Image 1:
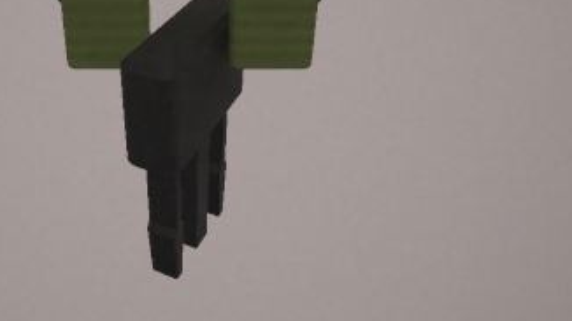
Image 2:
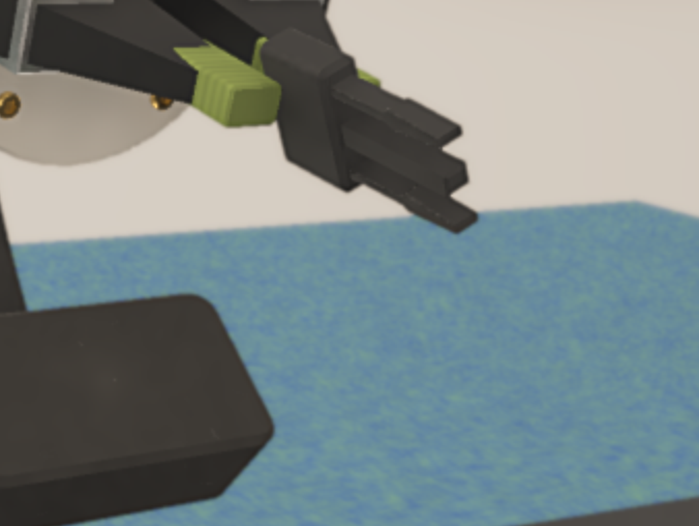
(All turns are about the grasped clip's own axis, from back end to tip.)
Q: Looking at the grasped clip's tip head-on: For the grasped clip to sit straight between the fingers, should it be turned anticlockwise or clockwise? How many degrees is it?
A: Clockwise, 27 degrees
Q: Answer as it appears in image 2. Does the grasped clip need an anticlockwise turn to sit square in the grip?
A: No
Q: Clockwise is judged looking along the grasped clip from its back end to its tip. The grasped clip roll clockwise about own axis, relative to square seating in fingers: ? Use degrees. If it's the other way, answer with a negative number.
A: +27
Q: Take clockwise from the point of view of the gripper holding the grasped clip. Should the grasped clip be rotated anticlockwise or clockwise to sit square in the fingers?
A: Anticlockwise
